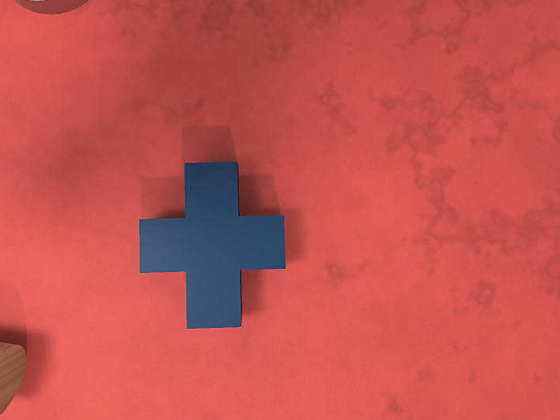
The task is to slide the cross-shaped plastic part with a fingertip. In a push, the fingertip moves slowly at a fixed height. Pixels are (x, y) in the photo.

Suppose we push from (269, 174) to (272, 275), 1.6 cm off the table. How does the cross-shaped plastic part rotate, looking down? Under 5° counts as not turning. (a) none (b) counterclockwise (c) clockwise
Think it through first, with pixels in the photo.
In the photo, it goes mostly down.
The center of mass is at (214, 242).
The push's line passes right of the center of mass.
Pushing down, right of the center of mass, turns it clockwise.
Answer: c
